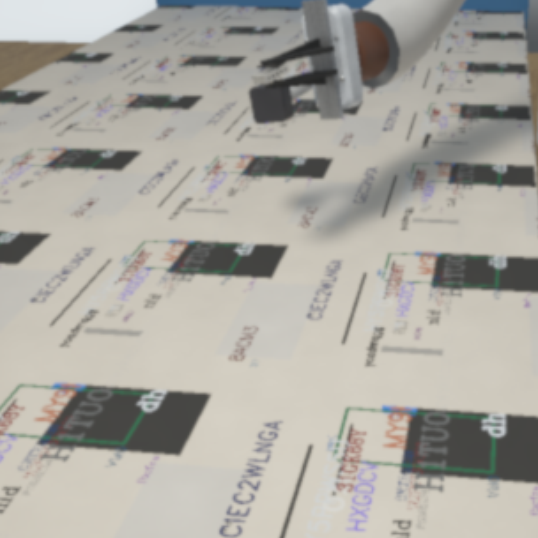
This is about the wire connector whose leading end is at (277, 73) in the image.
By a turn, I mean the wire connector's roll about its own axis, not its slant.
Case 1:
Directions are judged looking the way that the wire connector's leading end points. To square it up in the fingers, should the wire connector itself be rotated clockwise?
No
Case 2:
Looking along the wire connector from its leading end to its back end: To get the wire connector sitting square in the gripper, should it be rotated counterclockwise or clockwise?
Clockwise
